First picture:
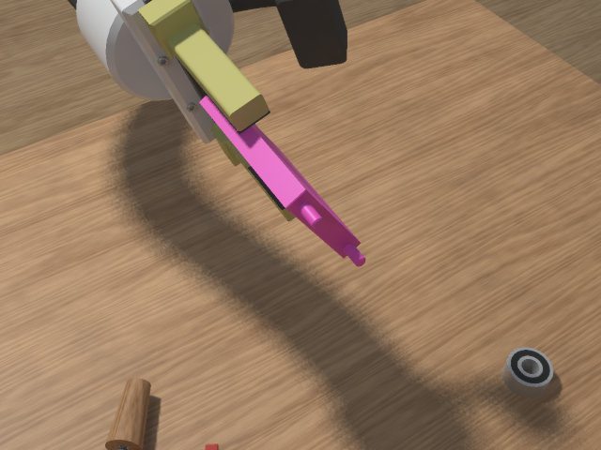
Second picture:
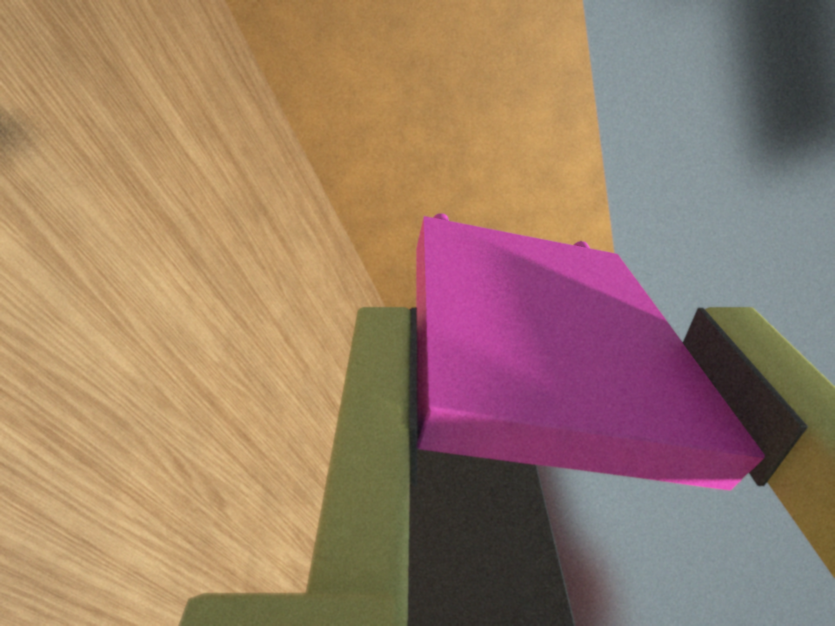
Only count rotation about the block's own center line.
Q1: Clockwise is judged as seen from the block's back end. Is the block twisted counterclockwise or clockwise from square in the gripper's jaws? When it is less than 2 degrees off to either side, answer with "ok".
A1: Clockwise
